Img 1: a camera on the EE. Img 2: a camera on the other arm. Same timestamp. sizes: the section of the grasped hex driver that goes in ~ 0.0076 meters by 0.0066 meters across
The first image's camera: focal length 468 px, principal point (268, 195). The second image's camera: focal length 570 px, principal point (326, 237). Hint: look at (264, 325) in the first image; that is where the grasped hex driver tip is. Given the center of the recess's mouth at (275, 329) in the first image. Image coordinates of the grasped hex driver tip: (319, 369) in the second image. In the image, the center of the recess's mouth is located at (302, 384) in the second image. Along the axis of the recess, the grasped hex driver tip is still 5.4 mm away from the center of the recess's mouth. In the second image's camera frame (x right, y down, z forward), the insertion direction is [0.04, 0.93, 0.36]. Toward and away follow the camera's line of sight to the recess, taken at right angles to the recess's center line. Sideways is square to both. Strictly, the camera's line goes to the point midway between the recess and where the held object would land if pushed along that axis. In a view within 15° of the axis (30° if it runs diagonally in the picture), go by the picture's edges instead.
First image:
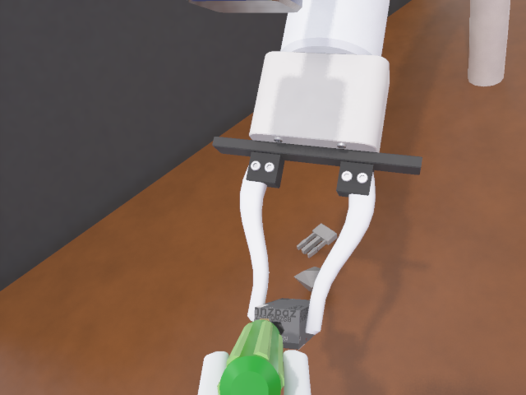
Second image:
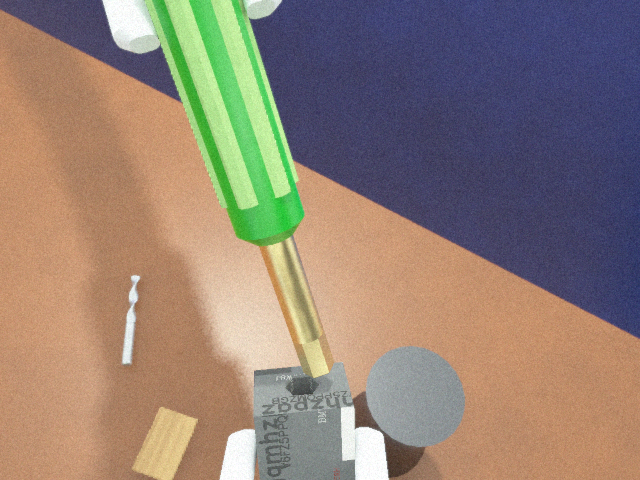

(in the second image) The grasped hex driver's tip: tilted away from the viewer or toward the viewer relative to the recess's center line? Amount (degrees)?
1° away
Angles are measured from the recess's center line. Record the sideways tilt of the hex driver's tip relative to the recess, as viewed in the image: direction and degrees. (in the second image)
Right, 14°
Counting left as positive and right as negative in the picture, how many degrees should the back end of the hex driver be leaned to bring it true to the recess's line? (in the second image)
-14°
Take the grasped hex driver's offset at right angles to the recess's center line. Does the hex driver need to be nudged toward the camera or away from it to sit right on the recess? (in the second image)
Away from it
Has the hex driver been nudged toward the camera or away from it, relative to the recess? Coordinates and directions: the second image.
Toward it
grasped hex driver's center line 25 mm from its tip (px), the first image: (262, 334)
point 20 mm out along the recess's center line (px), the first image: (264, 336)
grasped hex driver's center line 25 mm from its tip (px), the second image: (288, 277)
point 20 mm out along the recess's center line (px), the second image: (297, 311)
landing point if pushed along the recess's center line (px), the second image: (320, 388)
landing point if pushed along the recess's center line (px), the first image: (267, 324)
